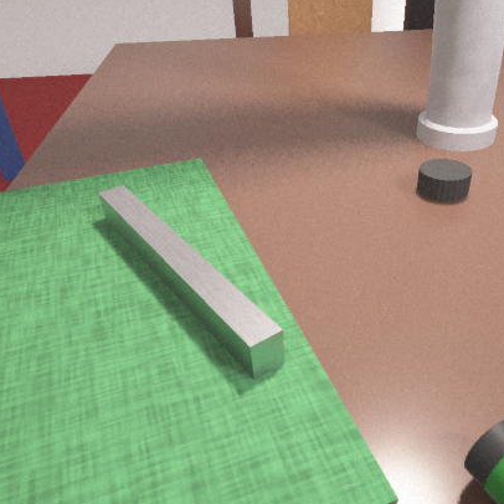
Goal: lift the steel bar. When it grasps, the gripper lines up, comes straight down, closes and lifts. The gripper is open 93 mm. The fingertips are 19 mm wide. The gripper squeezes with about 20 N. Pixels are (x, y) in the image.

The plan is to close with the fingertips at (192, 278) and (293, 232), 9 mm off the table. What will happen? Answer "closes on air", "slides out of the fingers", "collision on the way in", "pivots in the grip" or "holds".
collision on the way in
